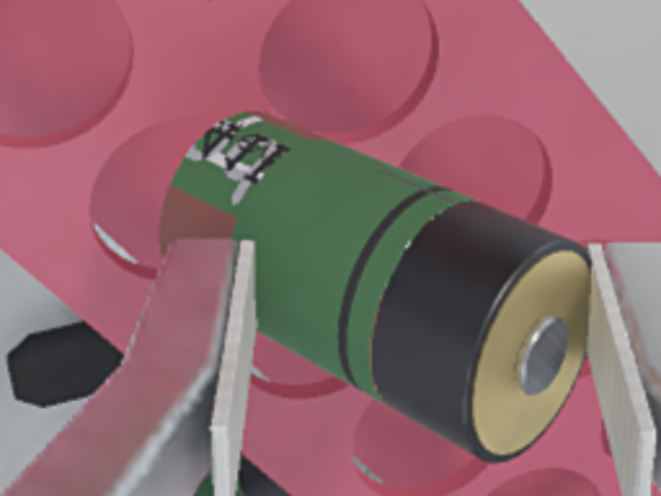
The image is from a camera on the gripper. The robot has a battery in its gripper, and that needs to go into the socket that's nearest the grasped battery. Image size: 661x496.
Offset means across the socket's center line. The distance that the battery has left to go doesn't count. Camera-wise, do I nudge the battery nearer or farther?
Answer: farther
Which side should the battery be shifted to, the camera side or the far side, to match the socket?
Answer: The far side, 3.2 mm.
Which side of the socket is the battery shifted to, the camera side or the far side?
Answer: The camera side, 3.2 mm.
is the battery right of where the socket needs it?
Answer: yes
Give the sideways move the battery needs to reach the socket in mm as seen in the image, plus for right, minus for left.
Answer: -6.1 mm
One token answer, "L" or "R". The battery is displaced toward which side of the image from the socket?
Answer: R
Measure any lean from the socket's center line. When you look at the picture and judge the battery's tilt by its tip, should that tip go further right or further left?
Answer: The tip should go further right.
